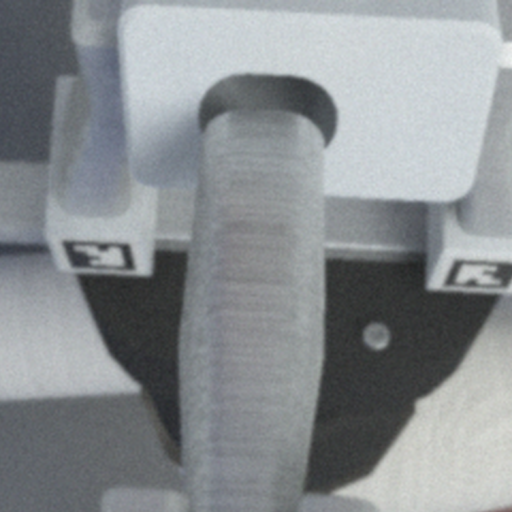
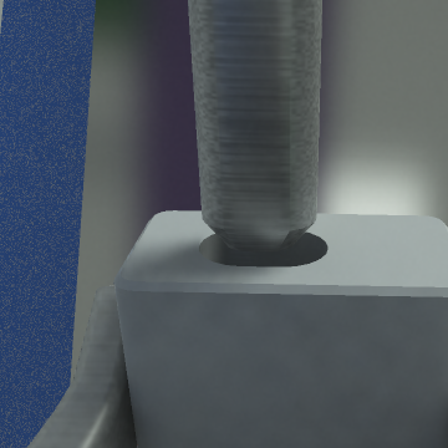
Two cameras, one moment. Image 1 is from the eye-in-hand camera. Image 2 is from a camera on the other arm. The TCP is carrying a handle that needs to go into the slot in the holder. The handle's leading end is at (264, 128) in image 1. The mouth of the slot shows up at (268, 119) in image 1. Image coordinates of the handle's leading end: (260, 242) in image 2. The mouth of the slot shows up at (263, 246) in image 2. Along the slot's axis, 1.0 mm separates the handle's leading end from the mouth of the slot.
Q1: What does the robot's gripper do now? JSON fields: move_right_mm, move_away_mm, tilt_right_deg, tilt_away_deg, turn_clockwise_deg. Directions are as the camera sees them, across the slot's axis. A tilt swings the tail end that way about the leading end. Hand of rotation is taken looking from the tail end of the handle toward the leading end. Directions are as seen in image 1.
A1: {"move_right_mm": 0.5, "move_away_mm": -0.8, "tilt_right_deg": 0, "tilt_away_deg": 0, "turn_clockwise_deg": 0}
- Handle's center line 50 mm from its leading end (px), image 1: (247, 417)
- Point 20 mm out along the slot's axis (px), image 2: (261, 104)
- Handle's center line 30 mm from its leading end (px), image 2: (255, 12)
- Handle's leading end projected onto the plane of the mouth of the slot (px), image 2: (260, 248)
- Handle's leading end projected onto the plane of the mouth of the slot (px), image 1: (264, 124)
